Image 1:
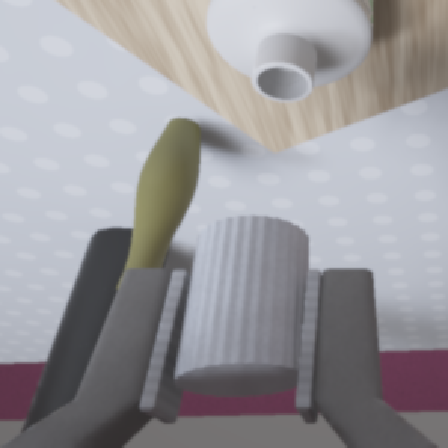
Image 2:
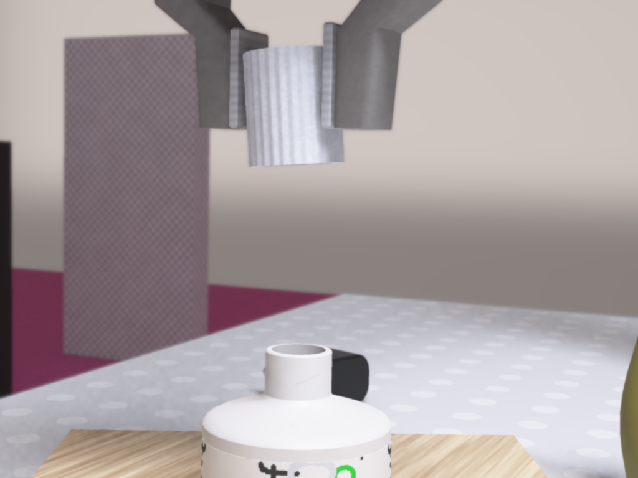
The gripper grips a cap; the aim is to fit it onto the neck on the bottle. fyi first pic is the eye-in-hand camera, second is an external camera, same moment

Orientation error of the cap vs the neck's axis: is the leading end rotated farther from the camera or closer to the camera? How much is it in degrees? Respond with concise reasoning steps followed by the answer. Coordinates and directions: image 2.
If it were straight, the cap would be seen about 90° from end-on
It's seen about 91° from end-on
Its tail end leans 91 - 90 = 1° farther from the camera, so its leading end points closer to the camera
So: 1° closer
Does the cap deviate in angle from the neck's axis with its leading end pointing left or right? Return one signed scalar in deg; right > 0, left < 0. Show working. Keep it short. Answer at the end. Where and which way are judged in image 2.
Leading end at [296, 164]
20 mm back along its center line: [292, 79]
If it were straight, that would be at [298, 79]
The difference has a component of 6.1 px left
At about 4.27 px/mm, that's 6.1 / 4.27 = 1.4 mm
Its tail end leans asin(1.4 / 20) = 4° that way, so its leading end points right
So: 4
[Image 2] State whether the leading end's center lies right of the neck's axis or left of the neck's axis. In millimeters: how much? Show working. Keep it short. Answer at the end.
Leading end at [296, 164], neck at [298, 349]
Gap along the axis ≈ 44.6 mm
Pushed straight on, it lands at [292, 351]
Its miss has a component of 5.8 px left
Scale that way ≈ 4.15 px/mm
Offset = 5.8 / 4.15 = 1.4 mm
So: 1.4 mm left
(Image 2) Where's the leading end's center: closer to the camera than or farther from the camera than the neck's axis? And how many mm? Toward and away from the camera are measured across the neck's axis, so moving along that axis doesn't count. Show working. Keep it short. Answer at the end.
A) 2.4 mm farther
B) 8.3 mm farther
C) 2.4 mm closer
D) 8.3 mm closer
Image 2: leading end at [296, 164], neck at [298, 349]
Image 1: leading end at [254, 241], neck at [282, 83]
Let g be the gap along the axis, d the offset away from image 2's camera, and s the offset to the right in image 2
s ≈ -1.4 mm
In image 2 it looks 43.3 mm out along the axis: 0.98 g + 0.19 d = 43.3
In image 1 it looks -0.7 mm across the axis (right is positive): 0.71 d - 0.7 s = -0.7
Solving: g = 44.6 mm, d = -2.4 mm
So: C
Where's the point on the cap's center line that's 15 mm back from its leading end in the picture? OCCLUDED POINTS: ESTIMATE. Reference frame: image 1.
[247, 315]
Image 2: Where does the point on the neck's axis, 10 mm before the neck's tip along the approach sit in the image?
[299, 308]
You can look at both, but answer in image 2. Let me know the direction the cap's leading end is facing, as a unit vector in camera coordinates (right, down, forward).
[0.05, 1.00, 0.07]
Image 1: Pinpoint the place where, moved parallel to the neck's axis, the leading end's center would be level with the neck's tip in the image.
[280, 77]
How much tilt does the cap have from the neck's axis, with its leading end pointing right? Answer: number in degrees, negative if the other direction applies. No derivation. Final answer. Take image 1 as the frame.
-4
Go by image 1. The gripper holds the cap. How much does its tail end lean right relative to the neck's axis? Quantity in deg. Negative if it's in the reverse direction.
4
